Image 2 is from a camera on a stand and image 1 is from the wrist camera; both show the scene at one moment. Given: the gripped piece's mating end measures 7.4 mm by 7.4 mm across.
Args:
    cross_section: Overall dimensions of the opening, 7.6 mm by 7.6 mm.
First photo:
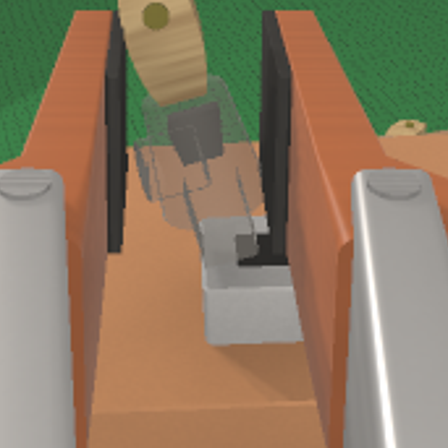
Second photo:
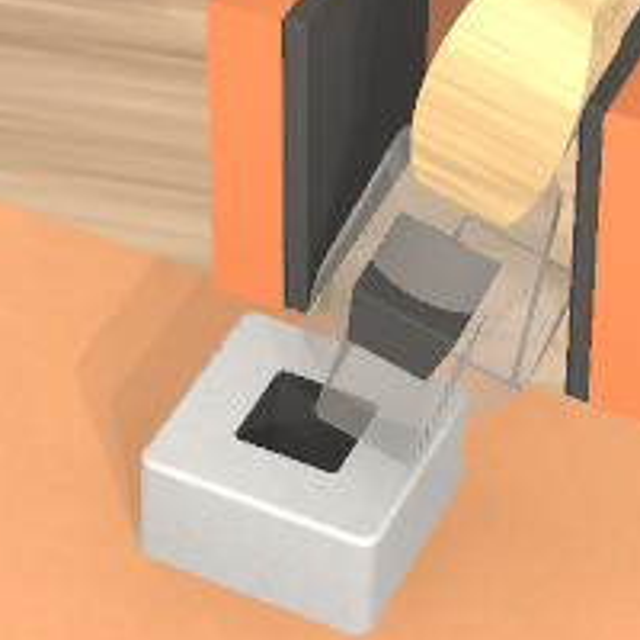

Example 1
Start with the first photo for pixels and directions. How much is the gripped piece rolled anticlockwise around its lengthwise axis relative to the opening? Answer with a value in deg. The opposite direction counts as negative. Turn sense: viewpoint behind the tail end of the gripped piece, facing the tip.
1
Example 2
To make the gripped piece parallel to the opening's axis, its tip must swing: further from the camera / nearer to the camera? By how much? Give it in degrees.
Further, 3°
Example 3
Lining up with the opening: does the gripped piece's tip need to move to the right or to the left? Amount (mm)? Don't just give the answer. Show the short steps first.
Tip at (230, 247), opening at (263, 249)
Gap along the axis ≈ 1.8 mm
Pushed straight in, it lands at (231, 259)
Its miss has a component of 32.6 px to the left
Scale that way ≈ 7.3 px/mm
Offset = 32.6 / 7.3 = 4.5 mm
So: Right, 4.5 mm
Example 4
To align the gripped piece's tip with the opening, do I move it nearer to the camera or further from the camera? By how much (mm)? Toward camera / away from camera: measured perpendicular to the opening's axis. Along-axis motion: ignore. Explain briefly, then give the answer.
The first photo: tip at (230, 247), opening at (263, 249)
The second photo: tip at (382, 405), opening at (307, 420)
Let g be the gap along the axis, d the offset away from the first photo's camera, and s the offset to the right in the first photo
s ≈ -4.5 mm
In the first photo it looks 0.2 mm out along the axis: 0.82 g + 0.57 d + 0.01 s = 0.2
In the second photo it looks 1.4 mm out along the axis: 0.73 g - 0.62 d + 0.29 s = 1.4
Solving: g = 1.8 mm, d = -2.2 mm
So: Further, 2.2 mm
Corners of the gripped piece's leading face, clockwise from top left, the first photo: (203, 240), (254, 226), (259, 255), (205, 269)
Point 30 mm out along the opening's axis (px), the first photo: (259, 51)
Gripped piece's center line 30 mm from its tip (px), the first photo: (169, 47)
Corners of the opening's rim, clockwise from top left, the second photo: (279, 368), (381, 404), (335, 475), (232, 437)
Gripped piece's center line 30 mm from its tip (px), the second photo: (503, 111)
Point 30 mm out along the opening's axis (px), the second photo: (330, 65)
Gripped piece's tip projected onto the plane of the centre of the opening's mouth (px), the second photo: (380, 425)
